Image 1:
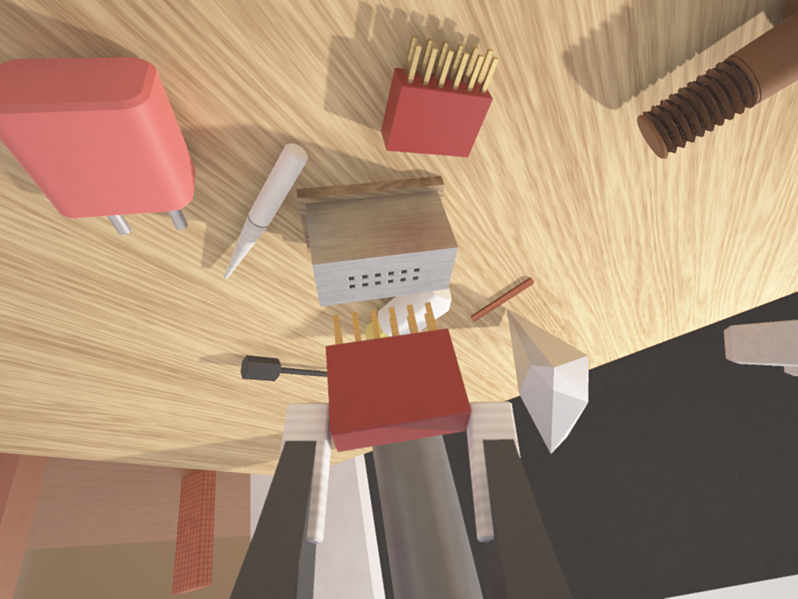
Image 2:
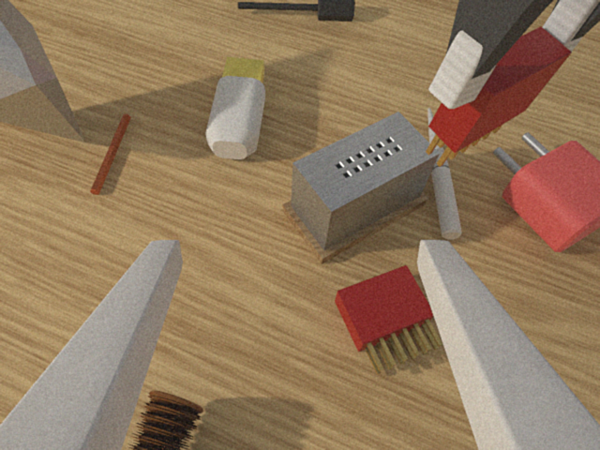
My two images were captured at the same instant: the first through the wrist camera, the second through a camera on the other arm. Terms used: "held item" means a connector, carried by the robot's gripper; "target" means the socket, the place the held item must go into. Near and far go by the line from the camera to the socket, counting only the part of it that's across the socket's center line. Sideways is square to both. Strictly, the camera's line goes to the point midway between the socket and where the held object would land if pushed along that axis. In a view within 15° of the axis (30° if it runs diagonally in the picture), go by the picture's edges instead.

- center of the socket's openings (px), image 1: (384, 278)
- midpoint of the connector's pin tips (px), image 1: (382, 315)
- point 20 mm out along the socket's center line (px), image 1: (394, 322)
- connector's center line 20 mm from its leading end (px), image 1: (393, 378)
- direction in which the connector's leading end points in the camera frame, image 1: [-0.16, -0.77, 0.62]
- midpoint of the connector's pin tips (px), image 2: (462, 141)
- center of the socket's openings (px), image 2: (368, 156)
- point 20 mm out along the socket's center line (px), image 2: (377, 122)
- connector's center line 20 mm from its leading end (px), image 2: (492, 97)
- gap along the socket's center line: 34.7 mm
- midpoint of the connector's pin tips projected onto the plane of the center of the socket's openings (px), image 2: (431, 202)
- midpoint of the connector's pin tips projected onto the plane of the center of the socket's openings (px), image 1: (363, 226)
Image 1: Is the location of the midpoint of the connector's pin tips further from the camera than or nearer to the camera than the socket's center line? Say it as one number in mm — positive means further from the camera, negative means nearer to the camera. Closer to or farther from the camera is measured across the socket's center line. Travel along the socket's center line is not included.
-30.7
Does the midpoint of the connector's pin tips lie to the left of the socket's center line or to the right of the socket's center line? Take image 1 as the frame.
left
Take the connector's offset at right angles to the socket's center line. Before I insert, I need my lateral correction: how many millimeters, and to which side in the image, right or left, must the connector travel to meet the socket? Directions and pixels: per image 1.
3.1 mm, right
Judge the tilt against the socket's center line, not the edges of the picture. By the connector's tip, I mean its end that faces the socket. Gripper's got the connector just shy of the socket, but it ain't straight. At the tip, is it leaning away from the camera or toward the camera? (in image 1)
Away
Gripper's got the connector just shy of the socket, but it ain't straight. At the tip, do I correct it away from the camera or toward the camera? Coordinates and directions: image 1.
Toward
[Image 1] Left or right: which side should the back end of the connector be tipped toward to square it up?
Right
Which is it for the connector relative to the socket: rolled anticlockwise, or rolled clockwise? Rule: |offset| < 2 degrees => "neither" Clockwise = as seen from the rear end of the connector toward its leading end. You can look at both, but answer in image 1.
anticlockwise
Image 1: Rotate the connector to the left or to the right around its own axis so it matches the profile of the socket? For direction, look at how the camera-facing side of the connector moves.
right
